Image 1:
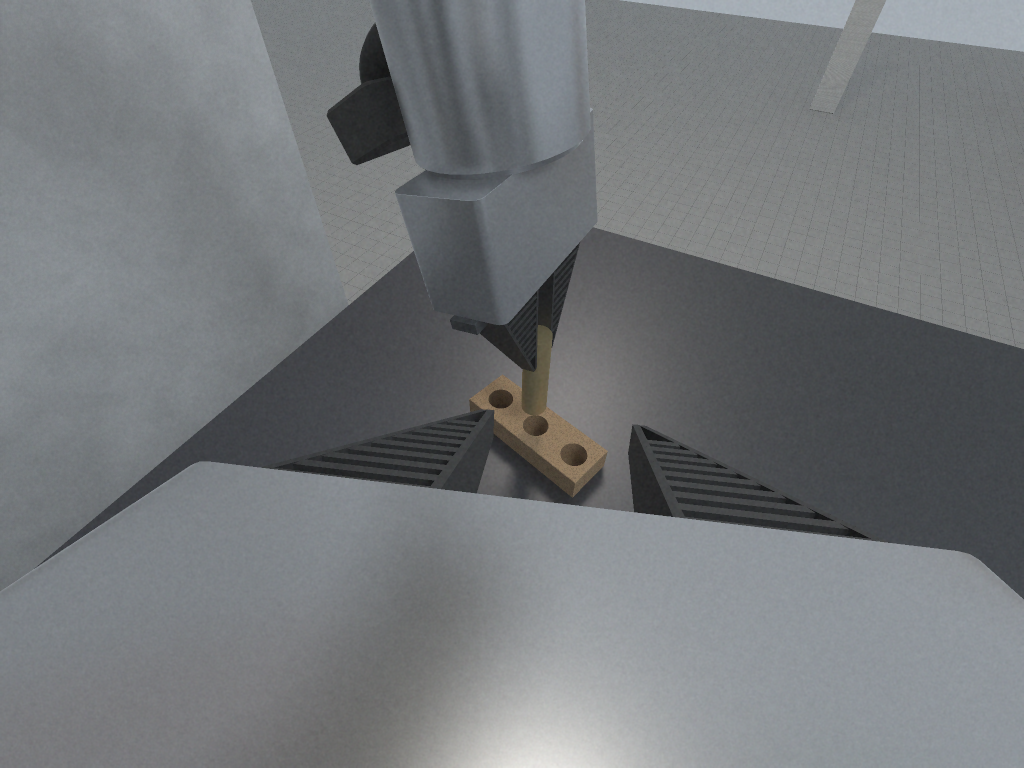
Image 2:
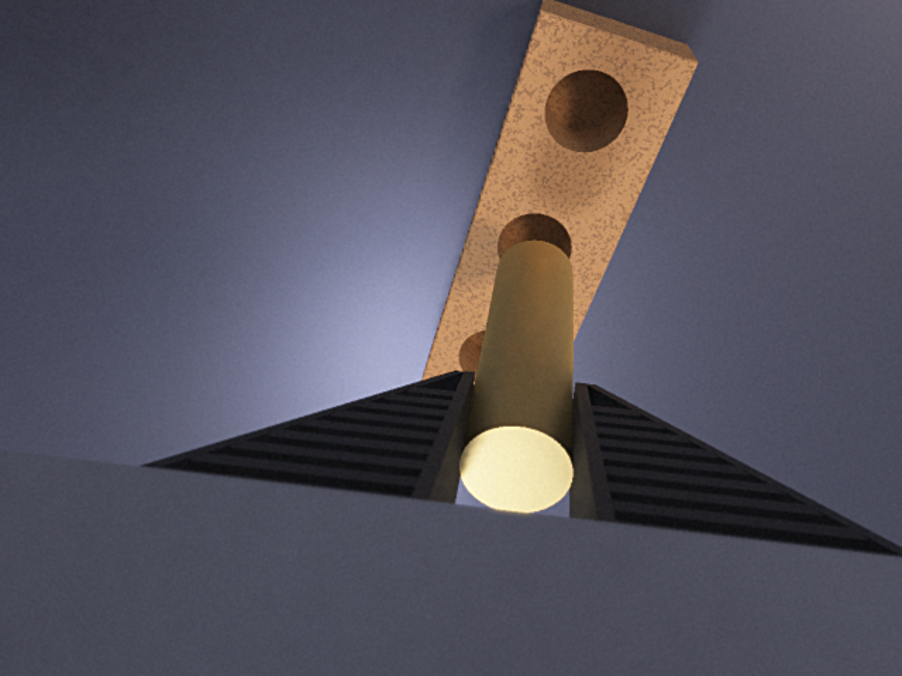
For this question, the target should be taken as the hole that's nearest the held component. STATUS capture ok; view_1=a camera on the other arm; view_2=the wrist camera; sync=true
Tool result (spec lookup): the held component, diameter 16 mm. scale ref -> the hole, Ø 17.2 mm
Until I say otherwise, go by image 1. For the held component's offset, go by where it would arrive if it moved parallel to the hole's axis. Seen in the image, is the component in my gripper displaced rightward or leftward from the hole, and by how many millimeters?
Leftward, 2.0 mm

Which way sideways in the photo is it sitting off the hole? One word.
left

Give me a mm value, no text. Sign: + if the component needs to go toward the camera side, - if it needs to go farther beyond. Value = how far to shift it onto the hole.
1.7

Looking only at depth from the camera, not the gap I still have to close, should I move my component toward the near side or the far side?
Toward the near side.

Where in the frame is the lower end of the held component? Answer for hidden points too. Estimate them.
(533, 405)

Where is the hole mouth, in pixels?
(535, 425)

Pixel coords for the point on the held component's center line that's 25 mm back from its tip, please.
(535, 379)

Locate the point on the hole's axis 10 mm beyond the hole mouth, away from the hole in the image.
(536, 416)

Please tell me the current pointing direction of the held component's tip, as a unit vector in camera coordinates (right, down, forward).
[-0.01, 0.65, 0.76]

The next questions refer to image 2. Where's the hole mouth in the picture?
(534, 247)

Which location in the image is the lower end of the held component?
(534, 275)

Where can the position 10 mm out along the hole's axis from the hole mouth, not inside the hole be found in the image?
(532, 267)

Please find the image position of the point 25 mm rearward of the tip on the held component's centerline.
(528, 338)

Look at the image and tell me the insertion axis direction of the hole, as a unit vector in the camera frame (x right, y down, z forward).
[0.14, -0.52, 0.84]

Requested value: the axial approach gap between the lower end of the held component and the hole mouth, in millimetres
18.9 mm

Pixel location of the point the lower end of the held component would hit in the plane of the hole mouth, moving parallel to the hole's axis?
(538, 238)

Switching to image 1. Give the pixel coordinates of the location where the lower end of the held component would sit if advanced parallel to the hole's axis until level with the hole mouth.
(532, 423)
